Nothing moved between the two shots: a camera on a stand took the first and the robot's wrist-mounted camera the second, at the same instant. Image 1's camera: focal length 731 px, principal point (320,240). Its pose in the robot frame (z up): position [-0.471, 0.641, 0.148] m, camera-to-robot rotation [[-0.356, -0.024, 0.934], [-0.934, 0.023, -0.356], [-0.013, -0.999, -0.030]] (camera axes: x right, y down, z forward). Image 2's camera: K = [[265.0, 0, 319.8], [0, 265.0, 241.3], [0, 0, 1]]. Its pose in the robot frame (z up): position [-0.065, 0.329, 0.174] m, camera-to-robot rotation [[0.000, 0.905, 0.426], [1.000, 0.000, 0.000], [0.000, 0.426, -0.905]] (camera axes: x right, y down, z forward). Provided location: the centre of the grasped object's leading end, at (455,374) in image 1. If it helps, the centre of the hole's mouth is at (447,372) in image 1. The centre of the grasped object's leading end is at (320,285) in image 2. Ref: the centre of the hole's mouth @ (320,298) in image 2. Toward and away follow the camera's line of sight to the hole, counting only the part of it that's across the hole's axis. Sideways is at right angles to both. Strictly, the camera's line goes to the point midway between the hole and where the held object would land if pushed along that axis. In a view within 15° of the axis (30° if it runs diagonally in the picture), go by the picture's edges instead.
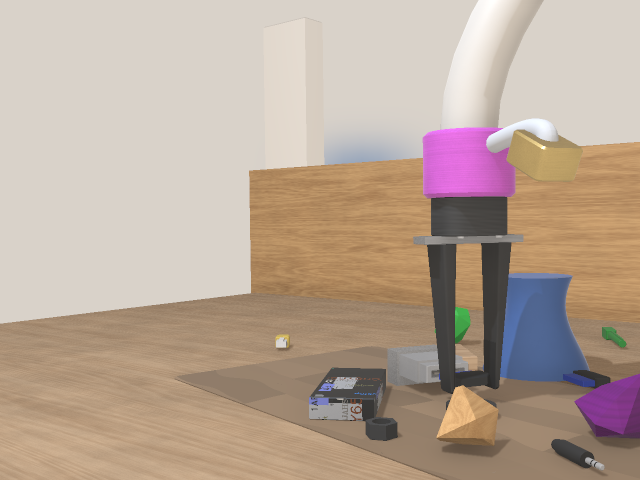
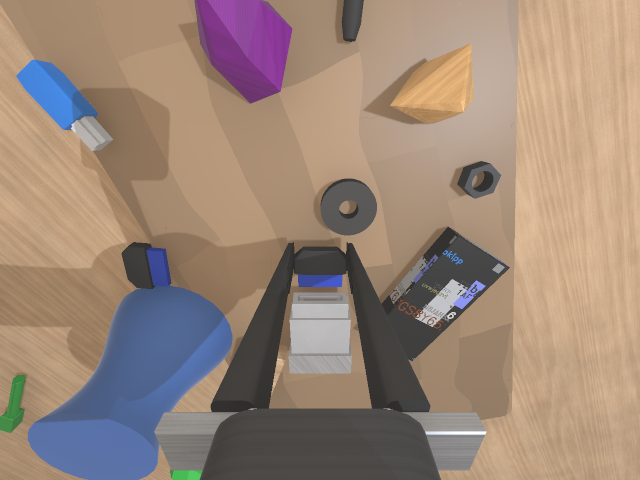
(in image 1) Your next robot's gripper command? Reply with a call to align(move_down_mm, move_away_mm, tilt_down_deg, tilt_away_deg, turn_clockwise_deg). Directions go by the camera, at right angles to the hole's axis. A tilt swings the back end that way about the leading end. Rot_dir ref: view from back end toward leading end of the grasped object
align(0.2, 0.1, 0, 0, 0)
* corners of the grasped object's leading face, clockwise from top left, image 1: (438,373), (471,370), (471,376), (438,379)
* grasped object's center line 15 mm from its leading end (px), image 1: (465,378)
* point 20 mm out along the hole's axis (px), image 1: (460,377)
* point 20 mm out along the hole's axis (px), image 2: (320,274)
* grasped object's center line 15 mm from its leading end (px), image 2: (320,266)
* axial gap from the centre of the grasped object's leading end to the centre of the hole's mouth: 11.4 mm
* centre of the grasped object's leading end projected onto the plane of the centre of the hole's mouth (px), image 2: (320,298)
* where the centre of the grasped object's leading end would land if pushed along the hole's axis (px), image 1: (448,372)
